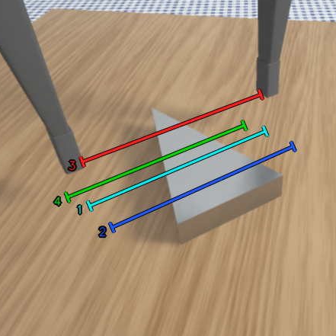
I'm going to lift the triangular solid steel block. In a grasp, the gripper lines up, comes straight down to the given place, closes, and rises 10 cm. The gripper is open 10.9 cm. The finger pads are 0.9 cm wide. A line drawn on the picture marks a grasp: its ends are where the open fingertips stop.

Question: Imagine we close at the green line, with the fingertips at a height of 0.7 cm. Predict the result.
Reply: It's held firmly, and lifts cleanly.
